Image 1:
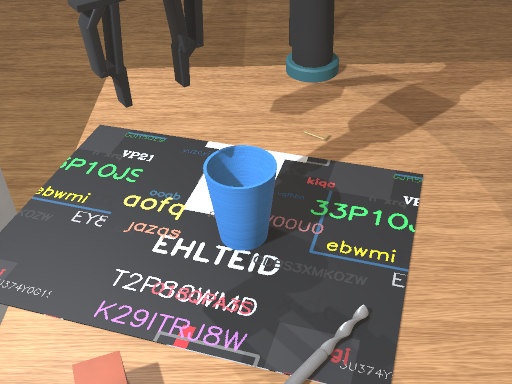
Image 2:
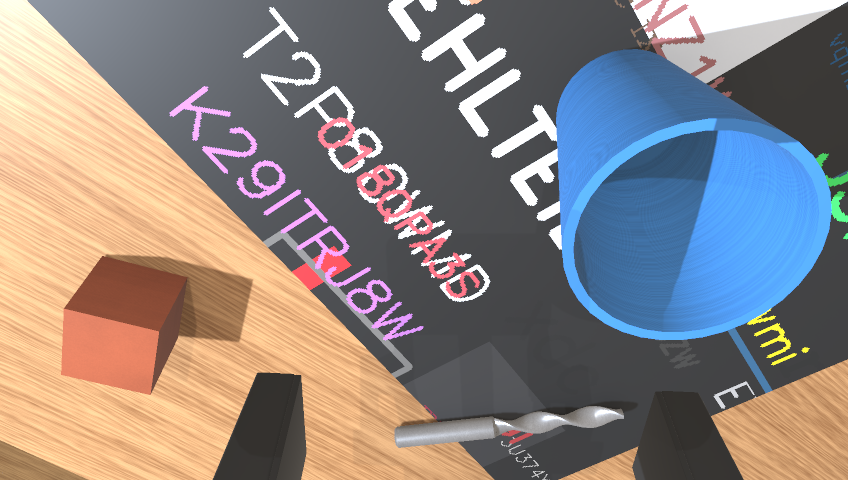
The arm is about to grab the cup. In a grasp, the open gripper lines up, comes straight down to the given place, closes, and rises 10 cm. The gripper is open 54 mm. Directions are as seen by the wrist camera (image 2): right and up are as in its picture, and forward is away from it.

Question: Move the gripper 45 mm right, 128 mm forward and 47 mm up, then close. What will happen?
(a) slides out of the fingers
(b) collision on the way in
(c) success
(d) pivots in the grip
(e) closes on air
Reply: c

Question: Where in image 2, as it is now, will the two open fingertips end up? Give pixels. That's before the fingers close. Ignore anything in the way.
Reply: (500, 185) and (657, 192)

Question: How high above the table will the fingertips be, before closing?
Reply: 69 mm

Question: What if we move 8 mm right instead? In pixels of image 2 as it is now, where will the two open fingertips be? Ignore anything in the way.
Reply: (356, 414) and (694, 430)

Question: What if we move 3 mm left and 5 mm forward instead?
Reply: (293, 407) and (617, 421)

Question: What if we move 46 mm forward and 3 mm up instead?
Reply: (339, 350) and (579, 361)

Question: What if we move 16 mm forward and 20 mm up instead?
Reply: (319, 283) and (614, 296)

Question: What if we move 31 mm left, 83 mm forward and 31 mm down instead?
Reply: (242, 450) and (436, 459)
